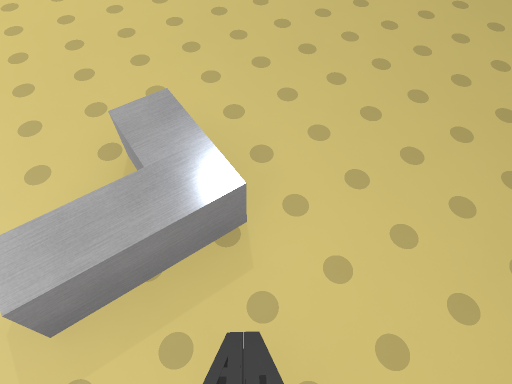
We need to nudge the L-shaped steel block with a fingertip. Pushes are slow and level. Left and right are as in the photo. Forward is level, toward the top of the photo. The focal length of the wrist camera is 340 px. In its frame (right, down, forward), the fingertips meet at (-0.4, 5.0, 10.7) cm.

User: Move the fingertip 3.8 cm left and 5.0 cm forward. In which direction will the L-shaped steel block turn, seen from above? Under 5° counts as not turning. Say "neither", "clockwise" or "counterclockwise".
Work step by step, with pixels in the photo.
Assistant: The push goes from (243, 352) to (151, 213).
In the photo, it goes mostly up.
The center of mass is at (144, 202). Projected to the push's height, it's at (146, 207).
The push's line passes through the center of mass.
Pushing up, through the center of mass, slides it with almost no turn.
Answer: neither
